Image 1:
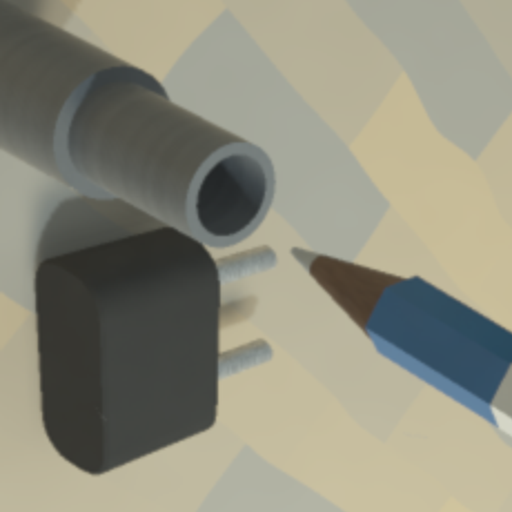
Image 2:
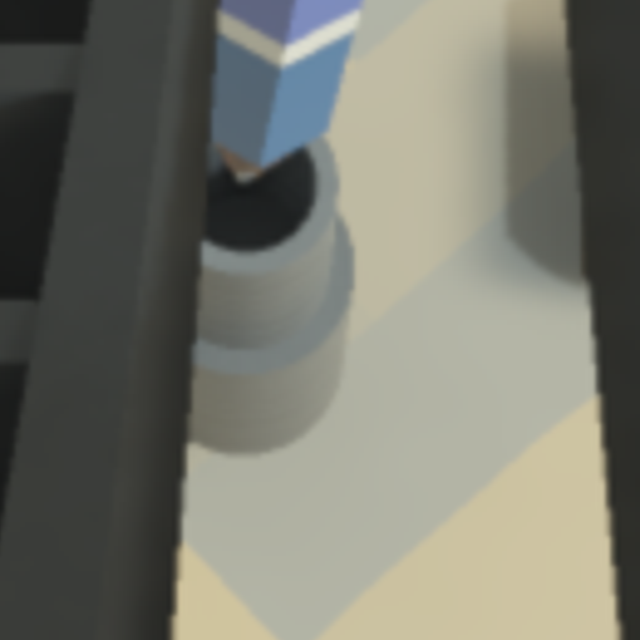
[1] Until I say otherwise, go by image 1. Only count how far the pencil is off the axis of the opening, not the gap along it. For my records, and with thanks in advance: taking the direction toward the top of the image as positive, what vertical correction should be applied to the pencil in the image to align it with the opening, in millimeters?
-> +2.4 mm
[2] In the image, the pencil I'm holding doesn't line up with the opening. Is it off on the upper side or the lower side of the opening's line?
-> lower
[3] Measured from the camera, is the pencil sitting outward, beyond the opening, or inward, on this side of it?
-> Inward
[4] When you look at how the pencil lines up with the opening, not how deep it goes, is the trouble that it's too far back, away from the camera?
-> No
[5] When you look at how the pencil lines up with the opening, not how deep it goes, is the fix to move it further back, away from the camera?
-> Yes
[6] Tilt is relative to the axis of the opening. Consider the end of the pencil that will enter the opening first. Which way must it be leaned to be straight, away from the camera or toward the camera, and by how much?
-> Away from the camera, 1.9°
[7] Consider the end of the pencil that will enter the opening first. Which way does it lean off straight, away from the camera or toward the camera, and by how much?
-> Toward the camera, 1.9°
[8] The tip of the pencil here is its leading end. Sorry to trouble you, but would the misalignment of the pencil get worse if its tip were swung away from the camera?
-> No
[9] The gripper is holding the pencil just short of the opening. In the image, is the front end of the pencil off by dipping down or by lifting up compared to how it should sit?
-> up
